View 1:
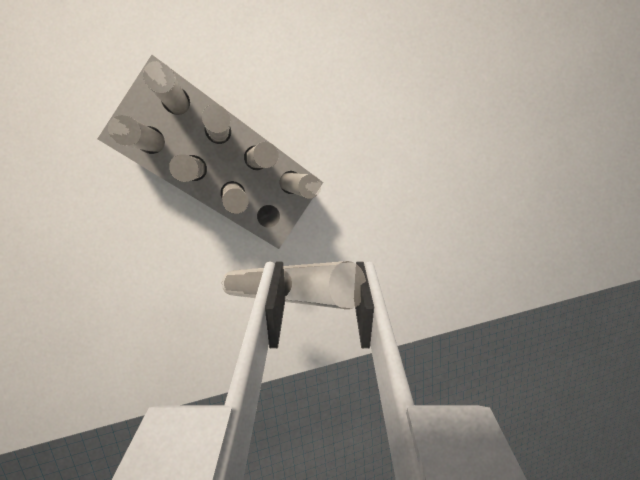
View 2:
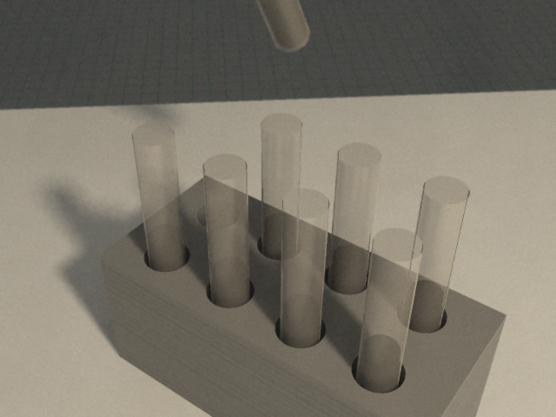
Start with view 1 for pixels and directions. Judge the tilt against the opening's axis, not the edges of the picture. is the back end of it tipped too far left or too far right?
right
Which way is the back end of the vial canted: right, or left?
It's canted right.
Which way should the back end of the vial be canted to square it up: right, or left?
It should be canted left.
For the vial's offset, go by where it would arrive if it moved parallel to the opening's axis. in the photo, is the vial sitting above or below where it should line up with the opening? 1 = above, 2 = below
2
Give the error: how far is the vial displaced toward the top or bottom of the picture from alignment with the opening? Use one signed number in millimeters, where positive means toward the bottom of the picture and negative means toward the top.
+23 mm
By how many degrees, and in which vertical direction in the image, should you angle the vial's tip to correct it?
17° up
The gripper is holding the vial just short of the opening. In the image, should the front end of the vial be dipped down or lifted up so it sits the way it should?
up
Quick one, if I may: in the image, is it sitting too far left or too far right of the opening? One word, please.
left
